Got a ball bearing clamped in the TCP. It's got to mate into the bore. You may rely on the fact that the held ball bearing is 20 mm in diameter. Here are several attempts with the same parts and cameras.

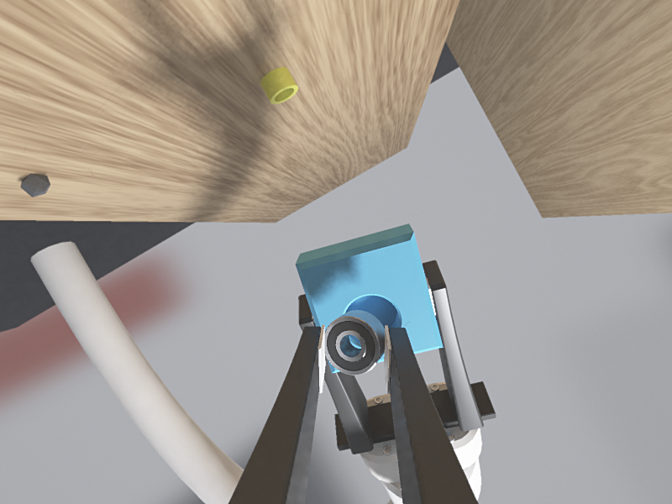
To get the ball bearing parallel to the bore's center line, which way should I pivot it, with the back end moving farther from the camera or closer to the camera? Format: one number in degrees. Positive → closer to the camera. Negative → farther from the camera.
-12

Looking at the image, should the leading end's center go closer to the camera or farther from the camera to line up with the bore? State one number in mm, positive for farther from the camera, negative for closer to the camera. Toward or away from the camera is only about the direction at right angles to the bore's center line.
-0.9

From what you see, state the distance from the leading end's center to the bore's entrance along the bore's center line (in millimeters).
10.5

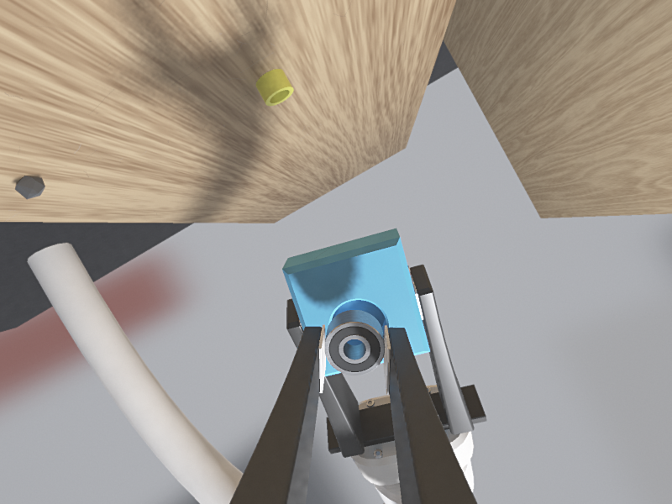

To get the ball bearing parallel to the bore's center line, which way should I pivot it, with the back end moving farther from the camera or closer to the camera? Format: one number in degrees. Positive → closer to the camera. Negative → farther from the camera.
0

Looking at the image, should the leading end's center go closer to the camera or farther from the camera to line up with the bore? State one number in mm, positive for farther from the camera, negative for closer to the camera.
1.3

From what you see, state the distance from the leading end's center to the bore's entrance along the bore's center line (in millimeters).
9.9

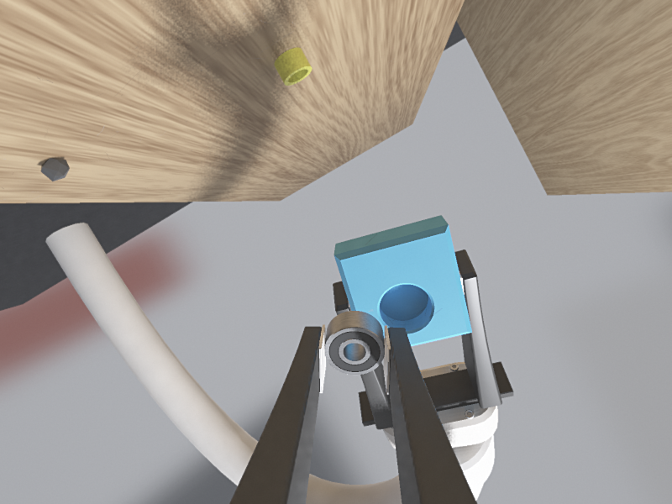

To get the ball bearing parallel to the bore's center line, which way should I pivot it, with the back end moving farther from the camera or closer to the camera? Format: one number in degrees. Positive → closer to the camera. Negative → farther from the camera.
6

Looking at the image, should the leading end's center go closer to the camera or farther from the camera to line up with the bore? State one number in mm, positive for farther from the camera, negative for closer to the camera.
3.2

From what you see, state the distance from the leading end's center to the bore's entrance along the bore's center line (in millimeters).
20.9

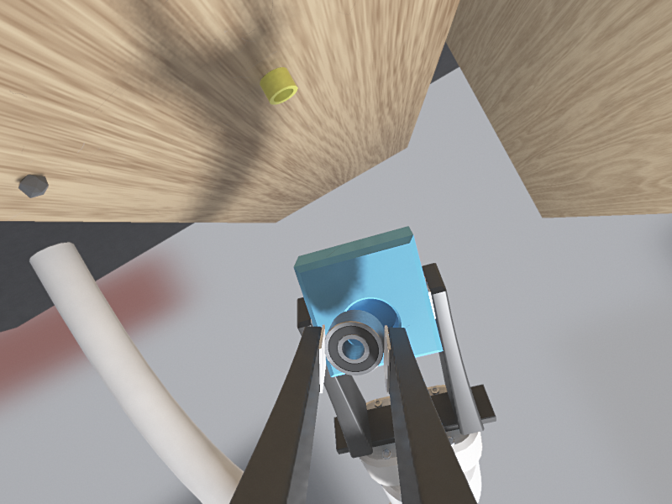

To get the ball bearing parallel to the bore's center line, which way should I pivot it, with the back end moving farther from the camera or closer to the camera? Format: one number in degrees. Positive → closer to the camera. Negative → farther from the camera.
-1

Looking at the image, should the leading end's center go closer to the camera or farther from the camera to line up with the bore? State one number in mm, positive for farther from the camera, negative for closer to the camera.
0.3

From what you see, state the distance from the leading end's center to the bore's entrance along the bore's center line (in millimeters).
8.4

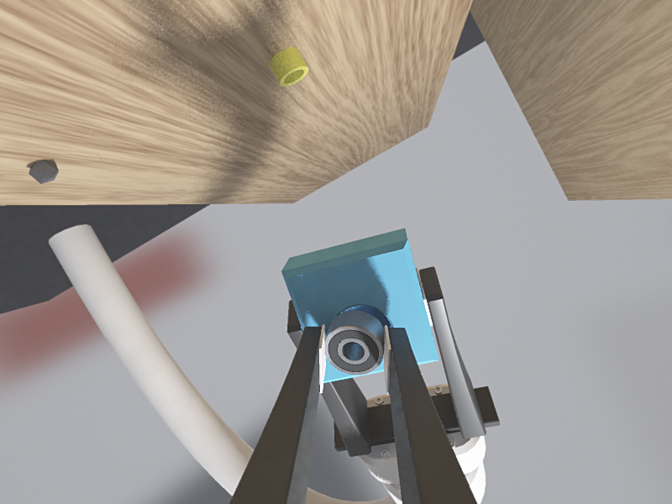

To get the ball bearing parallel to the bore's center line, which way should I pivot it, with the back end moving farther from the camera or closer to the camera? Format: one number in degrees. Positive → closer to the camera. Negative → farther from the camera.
5

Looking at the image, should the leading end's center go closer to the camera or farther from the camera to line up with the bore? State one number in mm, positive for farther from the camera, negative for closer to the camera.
-0.2

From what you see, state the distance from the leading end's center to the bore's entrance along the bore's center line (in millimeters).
1.3

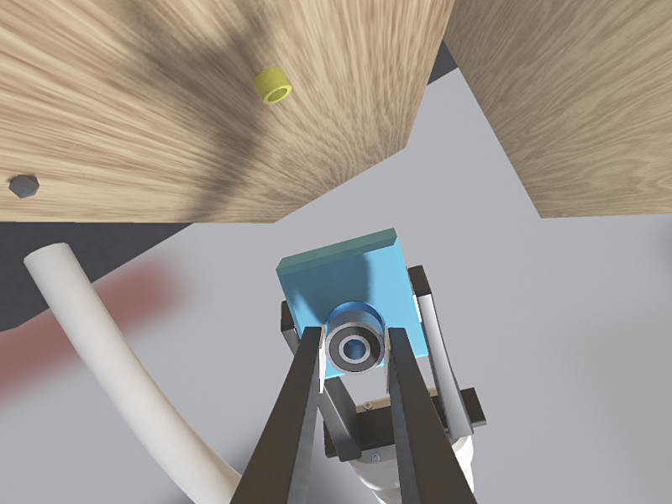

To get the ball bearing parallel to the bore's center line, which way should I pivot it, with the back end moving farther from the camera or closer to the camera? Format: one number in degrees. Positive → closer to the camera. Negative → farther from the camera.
0

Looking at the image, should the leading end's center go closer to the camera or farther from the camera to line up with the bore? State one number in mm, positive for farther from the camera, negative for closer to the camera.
0.0

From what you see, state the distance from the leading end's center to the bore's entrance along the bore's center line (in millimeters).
5.2

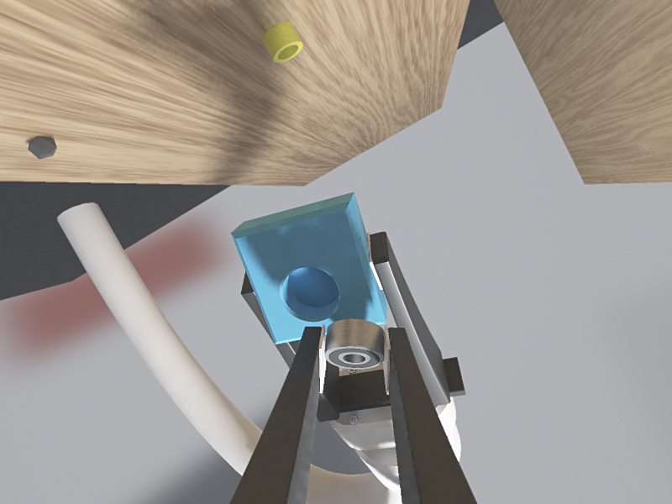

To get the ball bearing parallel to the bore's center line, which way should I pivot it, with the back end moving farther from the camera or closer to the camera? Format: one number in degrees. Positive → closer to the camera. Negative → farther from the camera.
31

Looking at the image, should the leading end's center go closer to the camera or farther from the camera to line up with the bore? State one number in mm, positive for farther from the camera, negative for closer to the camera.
-4.7

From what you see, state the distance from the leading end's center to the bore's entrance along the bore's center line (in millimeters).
8.0
